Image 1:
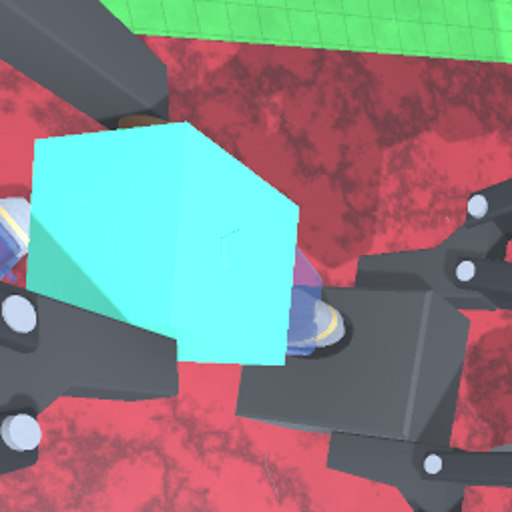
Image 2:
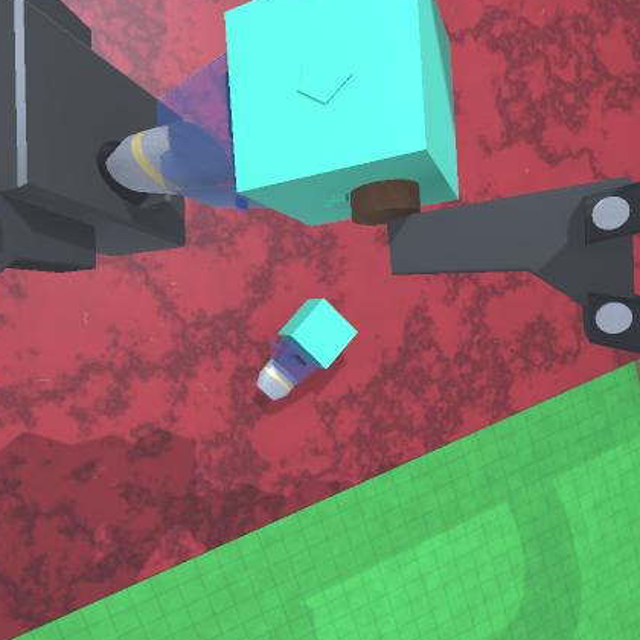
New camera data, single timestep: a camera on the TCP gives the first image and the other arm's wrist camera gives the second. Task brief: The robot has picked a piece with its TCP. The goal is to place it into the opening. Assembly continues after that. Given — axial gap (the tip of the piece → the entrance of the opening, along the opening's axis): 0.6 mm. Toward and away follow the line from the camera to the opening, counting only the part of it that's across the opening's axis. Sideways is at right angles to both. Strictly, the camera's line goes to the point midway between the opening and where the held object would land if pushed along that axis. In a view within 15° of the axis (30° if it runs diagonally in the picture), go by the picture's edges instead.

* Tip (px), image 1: (317, 331)
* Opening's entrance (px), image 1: (309, 331)
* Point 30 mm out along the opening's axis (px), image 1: (231, 293)
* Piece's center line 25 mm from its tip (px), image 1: (258, 304)
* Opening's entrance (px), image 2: (137, 178)
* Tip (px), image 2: (131, 173)
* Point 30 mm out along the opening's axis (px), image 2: (251, 155)
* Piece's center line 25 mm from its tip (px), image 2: (222, 148)
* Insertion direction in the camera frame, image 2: [-0.91, 0.02, 0.41]
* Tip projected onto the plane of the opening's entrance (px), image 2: (129, 174)
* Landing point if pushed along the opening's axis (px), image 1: (318, 332)

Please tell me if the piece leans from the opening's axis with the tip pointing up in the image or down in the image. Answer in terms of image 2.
Down

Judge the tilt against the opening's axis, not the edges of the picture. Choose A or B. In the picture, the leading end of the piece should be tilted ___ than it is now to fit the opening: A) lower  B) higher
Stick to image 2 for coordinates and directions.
B

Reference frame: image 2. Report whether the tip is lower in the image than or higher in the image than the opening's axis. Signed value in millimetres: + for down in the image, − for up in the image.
-1

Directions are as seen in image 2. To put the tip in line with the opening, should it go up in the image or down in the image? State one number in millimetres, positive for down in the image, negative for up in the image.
1

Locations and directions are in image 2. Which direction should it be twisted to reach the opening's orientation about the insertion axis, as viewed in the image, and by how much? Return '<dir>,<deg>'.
clockwise,3

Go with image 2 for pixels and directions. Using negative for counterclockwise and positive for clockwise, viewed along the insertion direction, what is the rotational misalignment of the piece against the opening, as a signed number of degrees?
-3°

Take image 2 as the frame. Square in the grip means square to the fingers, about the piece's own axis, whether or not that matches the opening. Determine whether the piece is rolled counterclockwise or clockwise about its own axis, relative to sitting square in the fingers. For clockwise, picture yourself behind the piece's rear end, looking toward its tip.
Clockwise

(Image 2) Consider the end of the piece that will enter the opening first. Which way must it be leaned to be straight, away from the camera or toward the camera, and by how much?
Toward the camera, 2°

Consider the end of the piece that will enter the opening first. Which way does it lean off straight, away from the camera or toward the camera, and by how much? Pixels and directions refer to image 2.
Away from the camera, 2°

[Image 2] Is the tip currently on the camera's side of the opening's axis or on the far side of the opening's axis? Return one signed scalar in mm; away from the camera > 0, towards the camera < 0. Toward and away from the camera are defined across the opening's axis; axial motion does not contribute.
-3

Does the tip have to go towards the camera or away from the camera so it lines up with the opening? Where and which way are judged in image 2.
Away
